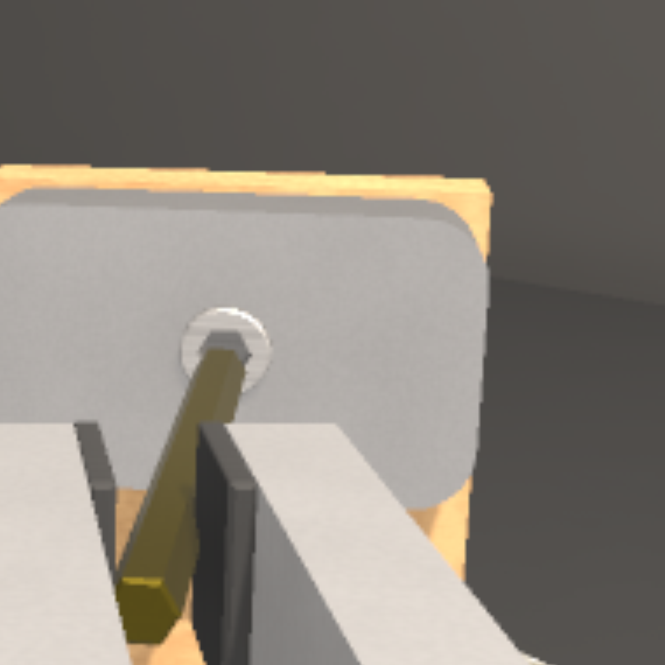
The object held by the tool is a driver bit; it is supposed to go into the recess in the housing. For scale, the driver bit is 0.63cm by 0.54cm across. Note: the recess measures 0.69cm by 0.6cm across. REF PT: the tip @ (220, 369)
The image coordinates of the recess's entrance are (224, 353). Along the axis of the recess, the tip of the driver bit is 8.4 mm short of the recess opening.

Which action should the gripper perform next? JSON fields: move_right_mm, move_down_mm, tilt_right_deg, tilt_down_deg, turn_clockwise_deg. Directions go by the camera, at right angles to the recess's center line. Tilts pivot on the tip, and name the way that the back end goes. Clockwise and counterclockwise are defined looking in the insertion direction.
{"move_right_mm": -0.2, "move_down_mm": 0.0, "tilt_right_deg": 0, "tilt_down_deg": 0, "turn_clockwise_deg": 0}
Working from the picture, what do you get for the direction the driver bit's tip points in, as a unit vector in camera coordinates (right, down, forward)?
[0.23, -0.21, 0.95]
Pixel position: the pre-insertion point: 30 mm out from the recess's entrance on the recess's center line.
(203, 416)
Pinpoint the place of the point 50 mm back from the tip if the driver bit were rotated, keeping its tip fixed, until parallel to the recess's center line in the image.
(178, 499)
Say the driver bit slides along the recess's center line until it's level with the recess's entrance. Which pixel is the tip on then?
(225, 353)
